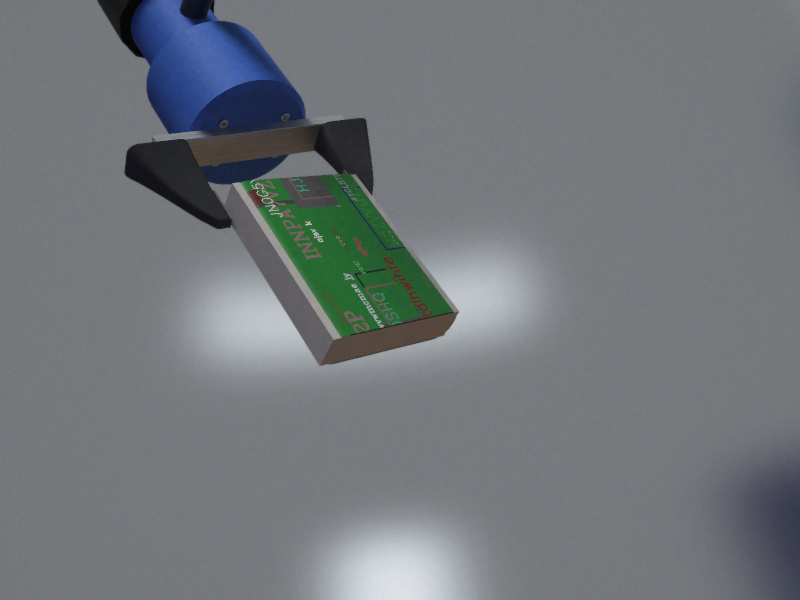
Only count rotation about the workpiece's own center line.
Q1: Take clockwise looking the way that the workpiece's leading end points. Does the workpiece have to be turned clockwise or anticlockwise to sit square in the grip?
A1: Clockwise
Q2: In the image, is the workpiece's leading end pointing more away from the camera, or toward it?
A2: Toward
